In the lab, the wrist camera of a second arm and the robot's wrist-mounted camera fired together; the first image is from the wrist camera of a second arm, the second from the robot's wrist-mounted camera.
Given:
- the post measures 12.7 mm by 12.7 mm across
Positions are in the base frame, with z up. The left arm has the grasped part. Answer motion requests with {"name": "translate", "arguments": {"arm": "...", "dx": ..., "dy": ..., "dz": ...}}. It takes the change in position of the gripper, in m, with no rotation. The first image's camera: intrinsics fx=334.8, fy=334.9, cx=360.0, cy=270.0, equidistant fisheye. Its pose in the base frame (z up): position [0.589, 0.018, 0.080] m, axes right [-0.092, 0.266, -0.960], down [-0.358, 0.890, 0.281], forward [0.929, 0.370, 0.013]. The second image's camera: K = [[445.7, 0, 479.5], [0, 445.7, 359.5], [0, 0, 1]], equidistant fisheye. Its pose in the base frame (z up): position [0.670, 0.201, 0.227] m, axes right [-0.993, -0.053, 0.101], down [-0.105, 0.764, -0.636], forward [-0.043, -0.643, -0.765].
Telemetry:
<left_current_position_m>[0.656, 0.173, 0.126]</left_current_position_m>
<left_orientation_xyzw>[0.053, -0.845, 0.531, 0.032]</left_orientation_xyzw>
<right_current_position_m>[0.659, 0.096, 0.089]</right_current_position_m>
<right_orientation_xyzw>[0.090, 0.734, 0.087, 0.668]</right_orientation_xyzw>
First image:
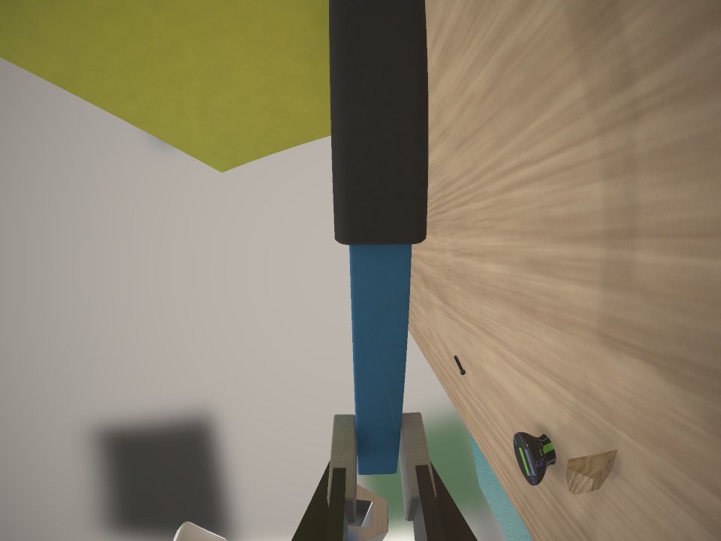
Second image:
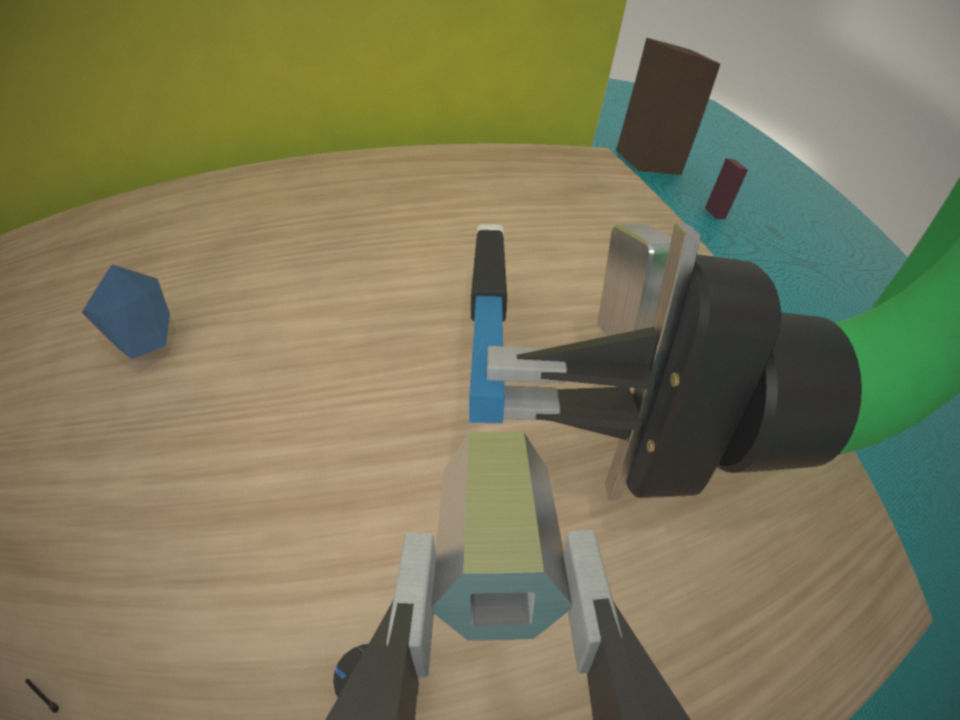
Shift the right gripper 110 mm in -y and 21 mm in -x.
{"name": "translate", "arguments": {"arm": "right", "dx": -0.021, "dy": -0.110, "dz": 0.000}}

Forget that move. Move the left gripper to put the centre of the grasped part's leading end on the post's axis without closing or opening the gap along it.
{"name": "translate", "arguments": {"arm": "left", "dx": 0.002, "dy": 0.002, "dz": -0.008}}
